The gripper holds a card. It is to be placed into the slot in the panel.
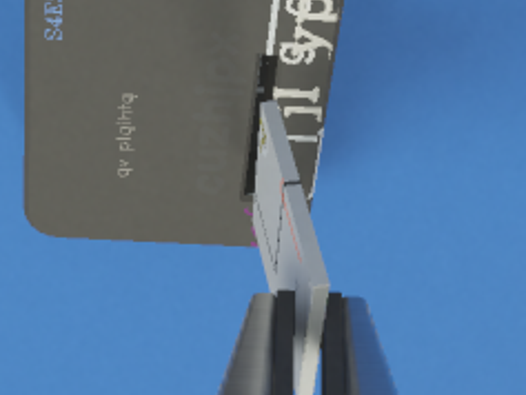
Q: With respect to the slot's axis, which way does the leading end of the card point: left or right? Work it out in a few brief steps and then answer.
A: Leading end at (263, 162)
30 mm back along its center line: (309, 333)
If it were straight, that would be at (277, 301)
The difference has a component of 29.3 px right
At about 8.09 px/mm, that's 29.3 / 8.09 = 3.6 mm
Its back end leans asin(3.6 / 30) = 7° that way, so its leading end points left
So: Left
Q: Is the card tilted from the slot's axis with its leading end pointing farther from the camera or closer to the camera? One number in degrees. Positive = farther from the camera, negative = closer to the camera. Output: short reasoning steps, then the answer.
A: If it were straight, the card would be seen about 35° from end-on
It's seen about 48° from end-on
Its back end leans 48 - 35 = 13° farther from the camera, so its leading end points closer to the camera
So: -13
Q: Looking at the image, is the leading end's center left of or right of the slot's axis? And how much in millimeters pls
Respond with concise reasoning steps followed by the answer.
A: Leading end at (263, 162), slot at (260, 130)
Gap along the axis ≈ 8.0 mm
Pushed straight in, it lands at (260, 131)
Its miss has a component of 0.2 px left
Scale that way ≈ 6.9 px/mm
Offset = 0.2 / 6.9 = 0.0 mm
So: 0.0 mm
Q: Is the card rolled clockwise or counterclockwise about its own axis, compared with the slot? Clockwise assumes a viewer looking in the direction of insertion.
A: Counterclockwise
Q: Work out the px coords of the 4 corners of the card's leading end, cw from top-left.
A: (261, 101), (276, 99), (266, 218), (252, 219)
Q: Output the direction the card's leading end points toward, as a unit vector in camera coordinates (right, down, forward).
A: [-0.22, -0.73, 0.64]
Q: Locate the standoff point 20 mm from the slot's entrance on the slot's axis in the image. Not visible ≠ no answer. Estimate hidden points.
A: (268, 212)
